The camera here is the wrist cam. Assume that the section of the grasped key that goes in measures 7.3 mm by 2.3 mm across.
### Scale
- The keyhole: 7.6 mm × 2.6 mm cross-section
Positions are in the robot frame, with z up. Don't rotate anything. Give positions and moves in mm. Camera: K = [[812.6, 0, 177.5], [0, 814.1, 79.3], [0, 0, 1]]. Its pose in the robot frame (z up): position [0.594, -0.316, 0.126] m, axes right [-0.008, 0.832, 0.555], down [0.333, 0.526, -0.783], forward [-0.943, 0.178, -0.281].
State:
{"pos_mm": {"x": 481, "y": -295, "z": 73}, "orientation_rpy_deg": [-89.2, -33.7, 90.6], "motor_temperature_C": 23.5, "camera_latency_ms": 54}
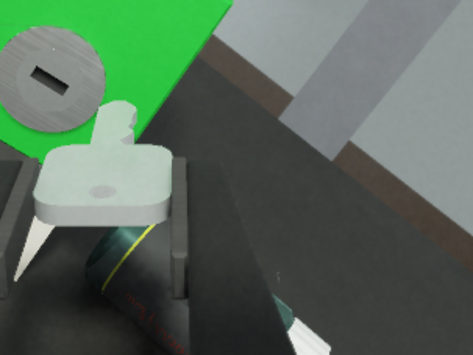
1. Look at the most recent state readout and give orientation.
[-89.2, -33.7, 90.6]
